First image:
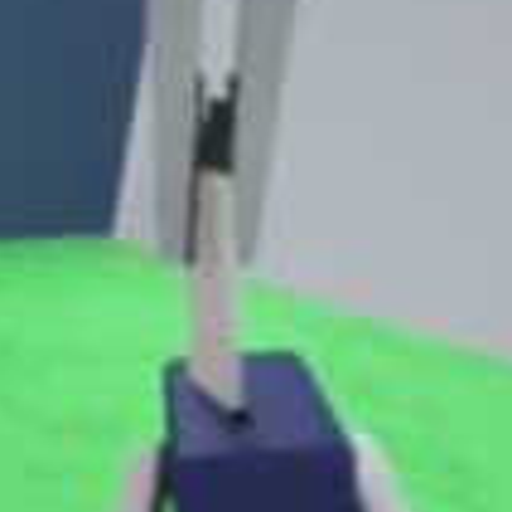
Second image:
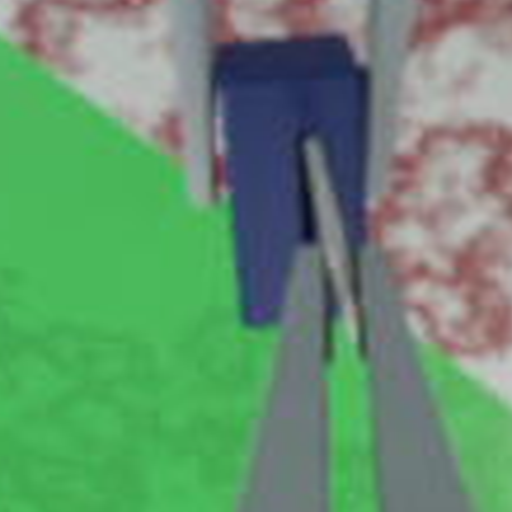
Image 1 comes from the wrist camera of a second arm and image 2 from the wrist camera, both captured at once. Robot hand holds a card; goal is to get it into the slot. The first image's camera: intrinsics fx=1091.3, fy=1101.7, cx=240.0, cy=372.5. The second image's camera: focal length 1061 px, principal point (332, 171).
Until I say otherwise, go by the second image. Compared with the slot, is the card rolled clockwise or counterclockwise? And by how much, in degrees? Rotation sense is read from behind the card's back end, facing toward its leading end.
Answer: counterclockwise, 11 degrees
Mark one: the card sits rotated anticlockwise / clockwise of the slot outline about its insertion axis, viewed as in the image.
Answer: anticlockwise
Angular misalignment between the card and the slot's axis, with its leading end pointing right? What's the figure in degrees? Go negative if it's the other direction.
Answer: 2
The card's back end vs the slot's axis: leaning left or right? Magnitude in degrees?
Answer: left, 2 degrees
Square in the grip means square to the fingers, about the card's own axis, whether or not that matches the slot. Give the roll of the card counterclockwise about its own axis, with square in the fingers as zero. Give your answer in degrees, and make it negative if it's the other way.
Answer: 11
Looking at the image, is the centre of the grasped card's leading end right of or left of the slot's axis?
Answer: right
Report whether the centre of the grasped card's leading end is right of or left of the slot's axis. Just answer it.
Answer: right
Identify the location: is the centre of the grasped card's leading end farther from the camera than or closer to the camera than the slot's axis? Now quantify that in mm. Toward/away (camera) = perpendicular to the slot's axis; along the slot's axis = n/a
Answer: closer, 1 mm
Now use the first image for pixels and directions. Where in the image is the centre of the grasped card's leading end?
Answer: (214, 391)
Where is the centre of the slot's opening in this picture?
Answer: (235, 401)
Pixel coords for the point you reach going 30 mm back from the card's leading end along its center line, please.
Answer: (203, 188)
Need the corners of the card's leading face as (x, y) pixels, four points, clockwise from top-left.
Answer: (188, 377), (201, 375), (243, 408), (228, 410)
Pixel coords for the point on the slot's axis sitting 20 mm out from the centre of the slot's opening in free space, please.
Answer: (228, 269)
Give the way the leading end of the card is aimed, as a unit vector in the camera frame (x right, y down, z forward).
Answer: [0.04, 0.98, 0.21]
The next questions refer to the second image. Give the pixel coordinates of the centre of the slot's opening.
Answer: (306, 194)
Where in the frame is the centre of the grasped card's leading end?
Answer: (325, 192)
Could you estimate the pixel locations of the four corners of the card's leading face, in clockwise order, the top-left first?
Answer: (304, 140), (316, 137), (345, 241), (334, 244)
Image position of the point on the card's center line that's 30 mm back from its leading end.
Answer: (347, 300)
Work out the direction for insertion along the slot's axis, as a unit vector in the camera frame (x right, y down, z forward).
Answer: [-0.14, -0.50, 0.86]
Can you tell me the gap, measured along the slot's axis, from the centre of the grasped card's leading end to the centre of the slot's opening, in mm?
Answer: 2 mm
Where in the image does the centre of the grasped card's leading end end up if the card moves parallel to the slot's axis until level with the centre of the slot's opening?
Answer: (324, 187)
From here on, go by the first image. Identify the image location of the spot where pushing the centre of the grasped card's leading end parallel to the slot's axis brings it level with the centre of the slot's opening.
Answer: (214, 404)
